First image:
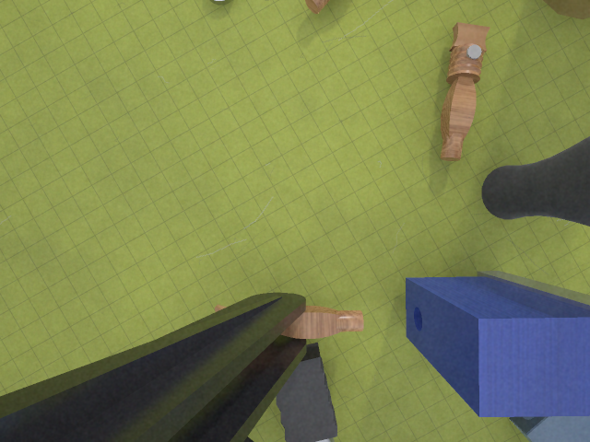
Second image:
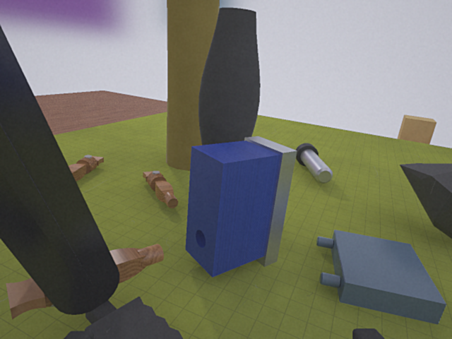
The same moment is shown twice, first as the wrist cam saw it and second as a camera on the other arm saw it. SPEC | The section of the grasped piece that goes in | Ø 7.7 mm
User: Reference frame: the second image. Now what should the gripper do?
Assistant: It's lined up and straight, so push it straight in.

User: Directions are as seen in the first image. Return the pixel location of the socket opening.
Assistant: (418, 318)

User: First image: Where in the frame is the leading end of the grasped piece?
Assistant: (361, 320)

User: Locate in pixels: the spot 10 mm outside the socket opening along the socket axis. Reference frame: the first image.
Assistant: (391, 319)

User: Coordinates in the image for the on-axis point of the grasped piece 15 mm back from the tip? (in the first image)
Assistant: (322, 321)

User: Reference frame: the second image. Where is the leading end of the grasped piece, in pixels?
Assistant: (159, 252)

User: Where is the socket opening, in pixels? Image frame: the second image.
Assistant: (200, 238)

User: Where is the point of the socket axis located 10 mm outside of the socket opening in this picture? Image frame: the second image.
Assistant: (182, 244)

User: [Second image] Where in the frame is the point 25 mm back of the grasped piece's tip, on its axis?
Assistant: (101, 271)

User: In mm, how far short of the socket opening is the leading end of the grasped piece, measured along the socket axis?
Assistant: 21.2 mm

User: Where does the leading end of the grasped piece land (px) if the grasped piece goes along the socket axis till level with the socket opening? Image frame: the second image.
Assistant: (200, 239)

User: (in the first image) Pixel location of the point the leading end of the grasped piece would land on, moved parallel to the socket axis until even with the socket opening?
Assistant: (417, 319)
